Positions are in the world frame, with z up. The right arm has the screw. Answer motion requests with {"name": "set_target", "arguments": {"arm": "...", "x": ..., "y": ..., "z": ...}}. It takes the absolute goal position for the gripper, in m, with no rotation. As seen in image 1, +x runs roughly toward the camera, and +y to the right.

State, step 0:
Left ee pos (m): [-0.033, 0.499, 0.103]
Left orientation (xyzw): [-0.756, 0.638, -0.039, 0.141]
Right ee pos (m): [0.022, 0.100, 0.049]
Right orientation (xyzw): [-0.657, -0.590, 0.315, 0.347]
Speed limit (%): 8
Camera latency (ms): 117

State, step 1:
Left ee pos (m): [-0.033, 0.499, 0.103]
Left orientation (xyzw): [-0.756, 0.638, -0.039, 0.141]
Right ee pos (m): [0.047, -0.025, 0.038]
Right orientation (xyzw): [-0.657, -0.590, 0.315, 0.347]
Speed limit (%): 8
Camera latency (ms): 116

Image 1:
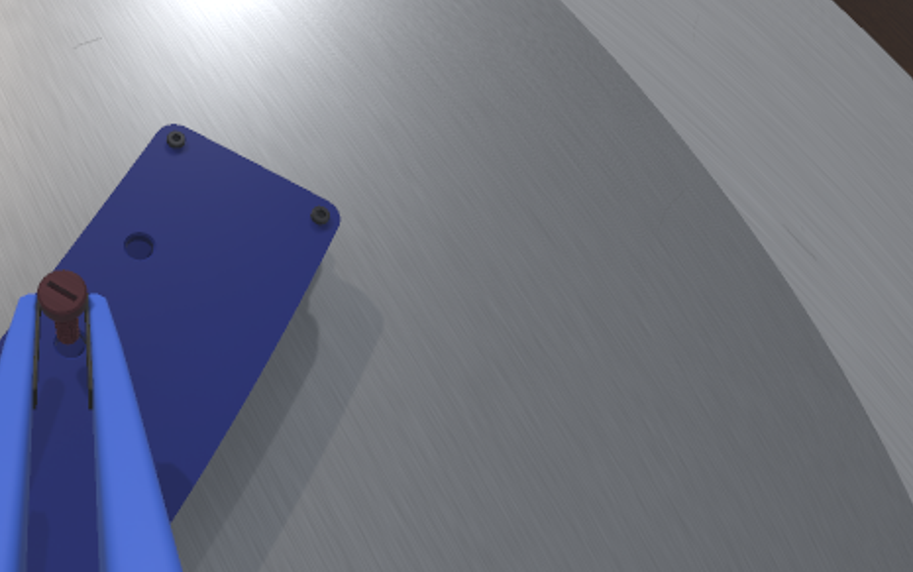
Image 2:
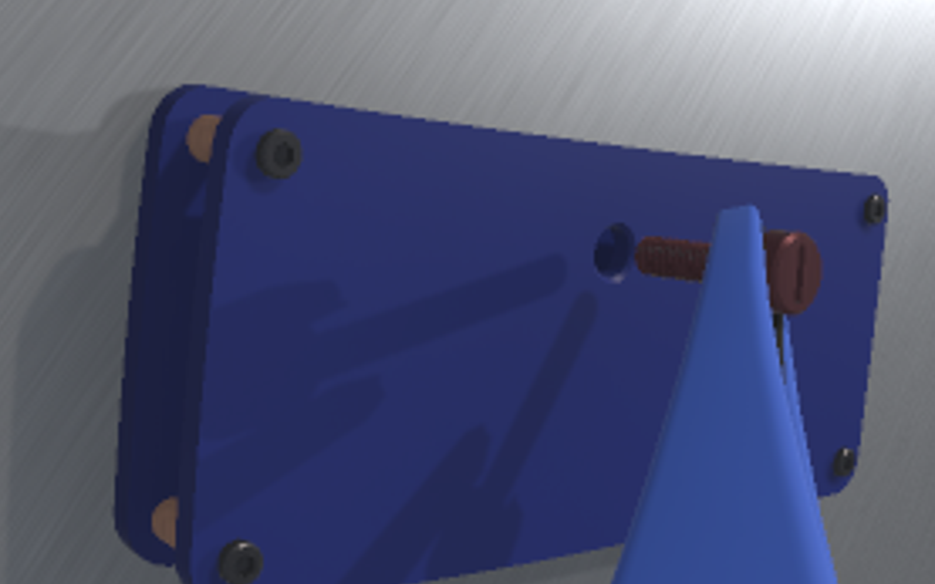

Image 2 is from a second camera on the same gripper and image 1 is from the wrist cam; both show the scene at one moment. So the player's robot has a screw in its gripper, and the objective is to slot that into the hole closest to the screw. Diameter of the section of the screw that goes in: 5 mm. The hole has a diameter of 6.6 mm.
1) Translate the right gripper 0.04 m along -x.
{"name": "set_target", "arguments": {"arm": "right", "x": 0.007, "y": -0.025, "z": 0.038}}
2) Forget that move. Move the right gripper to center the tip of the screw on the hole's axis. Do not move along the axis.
{"name": "set_target", "arguments": {"arm": "right", "x": 0.047, "y": -0.024, "z": 0.038}}
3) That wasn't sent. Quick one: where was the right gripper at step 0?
[0.022, 0.100, 0.049]
